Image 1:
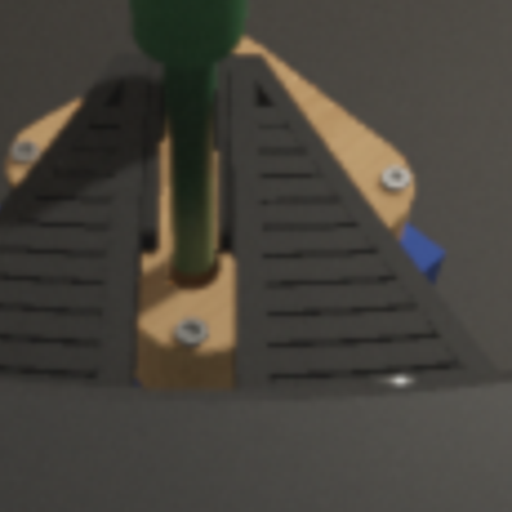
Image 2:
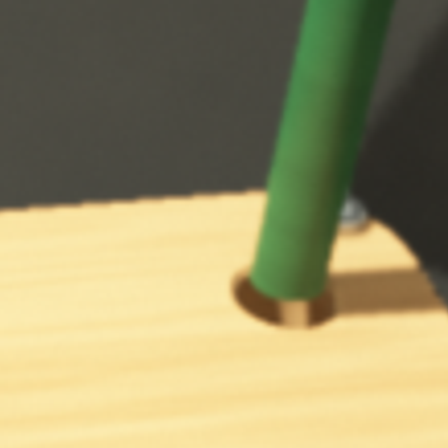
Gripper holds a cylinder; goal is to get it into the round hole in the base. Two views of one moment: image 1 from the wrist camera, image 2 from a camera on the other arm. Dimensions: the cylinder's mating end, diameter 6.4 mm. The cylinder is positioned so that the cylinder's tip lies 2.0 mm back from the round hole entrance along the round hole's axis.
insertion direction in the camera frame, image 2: [-0.06, 0.73, 0.68]
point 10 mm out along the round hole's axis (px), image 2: (309, 197)
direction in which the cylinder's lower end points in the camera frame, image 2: [-0.06, 0.74, 0.67]
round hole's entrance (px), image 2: (286, 294)
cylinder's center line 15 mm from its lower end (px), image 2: (322, 127)
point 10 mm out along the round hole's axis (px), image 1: (190, 233)
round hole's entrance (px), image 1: (191, 266)

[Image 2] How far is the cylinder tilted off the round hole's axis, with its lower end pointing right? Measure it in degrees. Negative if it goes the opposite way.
0
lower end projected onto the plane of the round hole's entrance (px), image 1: (192, 263)

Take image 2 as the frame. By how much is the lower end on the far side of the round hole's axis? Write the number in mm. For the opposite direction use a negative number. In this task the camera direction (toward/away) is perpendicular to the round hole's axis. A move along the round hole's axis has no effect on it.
-0.5
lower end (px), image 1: (192, 257)
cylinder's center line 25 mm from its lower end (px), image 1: (190, 165)
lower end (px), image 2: (287, 278)
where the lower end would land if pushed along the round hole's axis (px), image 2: (283, 297)
